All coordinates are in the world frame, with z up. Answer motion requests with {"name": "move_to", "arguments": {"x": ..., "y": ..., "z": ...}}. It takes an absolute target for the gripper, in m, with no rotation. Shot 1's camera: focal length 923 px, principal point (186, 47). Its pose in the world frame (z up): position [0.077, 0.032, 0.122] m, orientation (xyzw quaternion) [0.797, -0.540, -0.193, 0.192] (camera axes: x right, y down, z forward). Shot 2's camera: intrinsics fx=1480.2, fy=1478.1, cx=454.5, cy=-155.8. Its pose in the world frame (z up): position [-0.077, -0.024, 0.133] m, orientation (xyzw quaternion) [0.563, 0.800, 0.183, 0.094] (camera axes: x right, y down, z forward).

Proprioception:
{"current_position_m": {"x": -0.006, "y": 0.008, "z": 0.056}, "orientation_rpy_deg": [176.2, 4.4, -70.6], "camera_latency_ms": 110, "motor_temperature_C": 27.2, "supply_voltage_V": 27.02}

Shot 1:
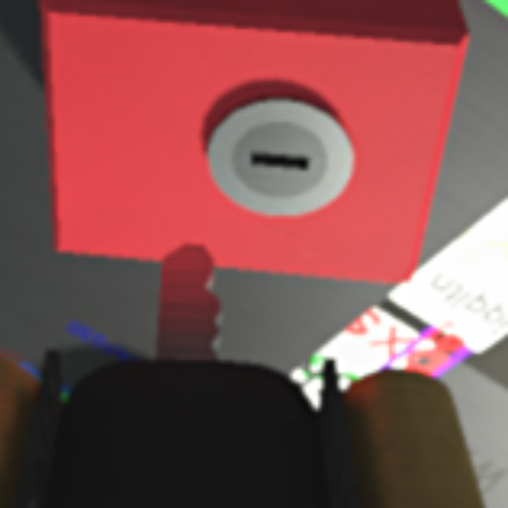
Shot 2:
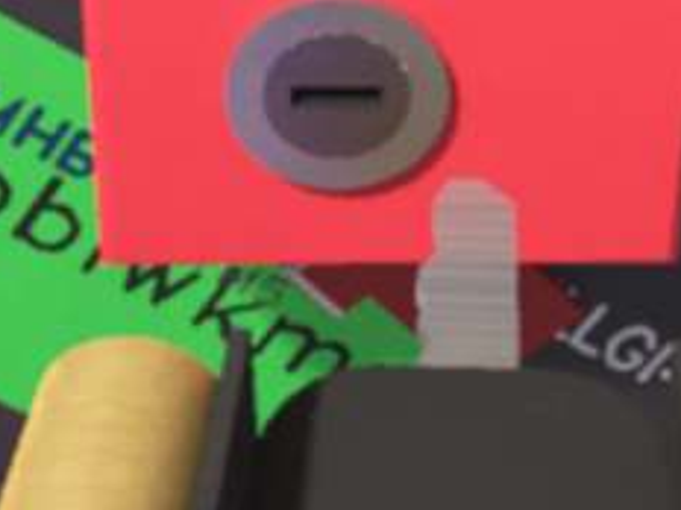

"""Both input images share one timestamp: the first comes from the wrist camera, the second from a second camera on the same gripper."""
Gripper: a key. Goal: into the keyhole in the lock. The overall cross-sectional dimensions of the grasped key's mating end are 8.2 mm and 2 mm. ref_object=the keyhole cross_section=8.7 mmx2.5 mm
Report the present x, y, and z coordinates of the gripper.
{"x": -0.006, "y": 0.008, "z": 0.056}
